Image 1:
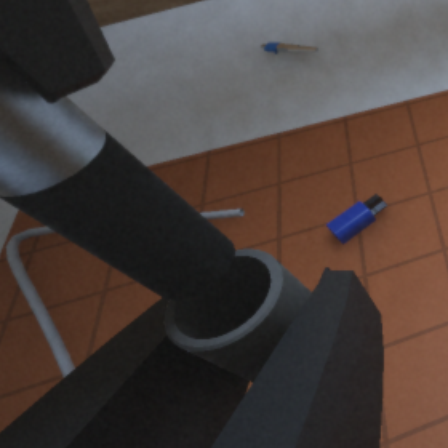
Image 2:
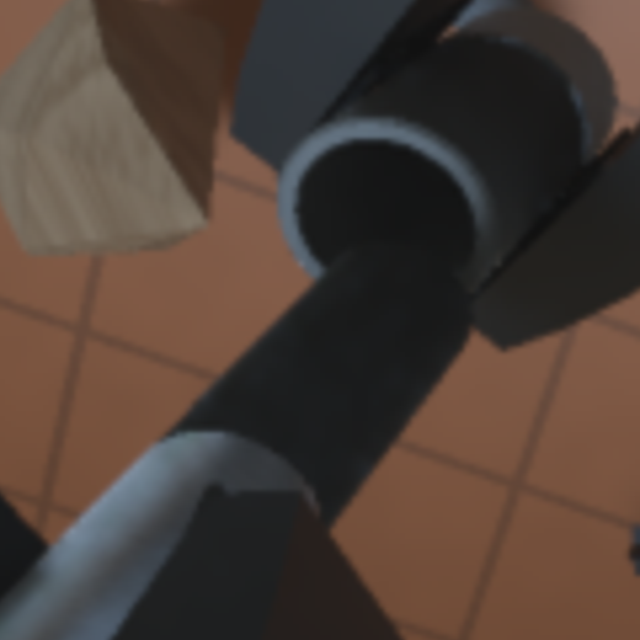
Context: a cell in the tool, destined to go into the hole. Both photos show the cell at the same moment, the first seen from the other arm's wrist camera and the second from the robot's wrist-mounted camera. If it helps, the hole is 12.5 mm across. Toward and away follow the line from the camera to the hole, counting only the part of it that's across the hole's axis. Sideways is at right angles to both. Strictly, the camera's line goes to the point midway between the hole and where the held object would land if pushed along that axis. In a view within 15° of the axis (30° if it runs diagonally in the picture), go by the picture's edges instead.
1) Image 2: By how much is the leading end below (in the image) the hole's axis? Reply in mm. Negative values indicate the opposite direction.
+4.7
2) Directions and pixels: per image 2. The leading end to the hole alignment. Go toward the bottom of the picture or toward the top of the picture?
up
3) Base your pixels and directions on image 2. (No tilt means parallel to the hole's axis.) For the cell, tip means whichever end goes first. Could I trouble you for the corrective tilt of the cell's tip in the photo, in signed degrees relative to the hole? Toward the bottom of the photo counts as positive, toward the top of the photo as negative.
+2°
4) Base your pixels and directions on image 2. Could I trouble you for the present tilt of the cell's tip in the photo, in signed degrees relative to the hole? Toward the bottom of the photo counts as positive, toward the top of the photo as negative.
-2°
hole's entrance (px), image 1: (223, 295)
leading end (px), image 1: (197, 267)
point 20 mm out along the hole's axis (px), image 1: (111, 218)
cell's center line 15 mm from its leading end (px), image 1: (113, 205)
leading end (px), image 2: (399, 306)
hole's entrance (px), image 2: (385, 221)
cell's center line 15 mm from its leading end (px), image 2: (298, 425)
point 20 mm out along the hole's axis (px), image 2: (236, 356)
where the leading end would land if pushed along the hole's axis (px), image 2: (408, 297)
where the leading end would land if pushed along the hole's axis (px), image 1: (203, 271)
